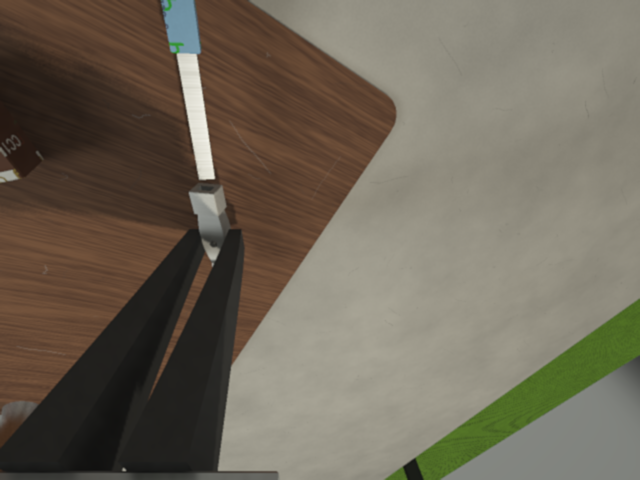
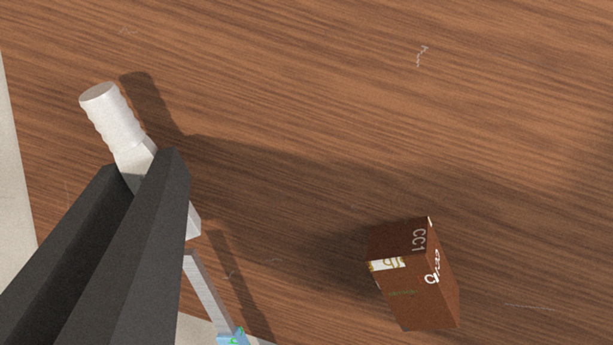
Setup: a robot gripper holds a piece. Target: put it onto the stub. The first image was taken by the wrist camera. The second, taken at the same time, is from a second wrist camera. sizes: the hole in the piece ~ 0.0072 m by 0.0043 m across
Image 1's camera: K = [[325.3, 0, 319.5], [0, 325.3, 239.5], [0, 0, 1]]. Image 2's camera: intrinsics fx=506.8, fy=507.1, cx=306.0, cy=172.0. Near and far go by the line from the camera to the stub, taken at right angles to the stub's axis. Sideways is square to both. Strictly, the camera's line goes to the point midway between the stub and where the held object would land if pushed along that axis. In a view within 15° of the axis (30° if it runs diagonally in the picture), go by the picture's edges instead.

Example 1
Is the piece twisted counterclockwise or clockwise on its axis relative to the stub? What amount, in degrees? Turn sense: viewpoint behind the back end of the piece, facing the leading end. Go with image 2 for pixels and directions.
23° counterclockwise
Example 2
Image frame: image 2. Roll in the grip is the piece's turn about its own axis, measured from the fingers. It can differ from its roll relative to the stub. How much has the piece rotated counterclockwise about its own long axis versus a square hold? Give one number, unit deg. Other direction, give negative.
11
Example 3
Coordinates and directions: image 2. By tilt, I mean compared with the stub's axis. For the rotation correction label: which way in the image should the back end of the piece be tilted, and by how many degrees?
Right, 4°
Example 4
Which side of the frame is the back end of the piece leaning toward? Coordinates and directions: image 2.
Left
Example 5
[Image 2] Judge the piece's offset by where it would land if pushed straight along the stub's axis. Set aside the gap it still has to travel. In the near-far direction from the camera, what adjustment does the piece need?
Move it nearer the camera.
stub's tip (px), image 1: [207, 177]
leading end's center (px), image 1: [205, 188]
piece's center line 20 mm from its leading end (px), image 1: [213, 223]
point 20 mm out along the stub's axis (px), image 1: [213, 213]
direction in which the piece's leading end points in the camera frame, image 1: [0.00, -0.80, -0.60]
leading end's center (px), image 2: [185, 232]
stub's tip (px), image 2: [185, 251]
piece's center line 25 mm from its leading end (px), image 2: [153, 182]
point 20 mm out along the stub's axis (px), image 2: [164, 212]
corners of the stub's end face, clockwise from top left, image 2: [179, 248], [194, 248], [190, 255], [175, 255]
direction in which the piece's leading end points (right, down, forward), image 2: [0.30, 0.76, 0.57]
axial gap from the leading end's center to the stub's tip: 7.2 mm
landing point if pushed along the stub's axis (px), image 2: [192, 246]
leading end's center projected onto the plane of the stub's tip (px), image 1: [203, 174]
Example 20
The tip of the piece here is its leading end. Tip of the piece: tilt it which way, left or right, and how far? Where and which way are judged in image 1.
3° to the right
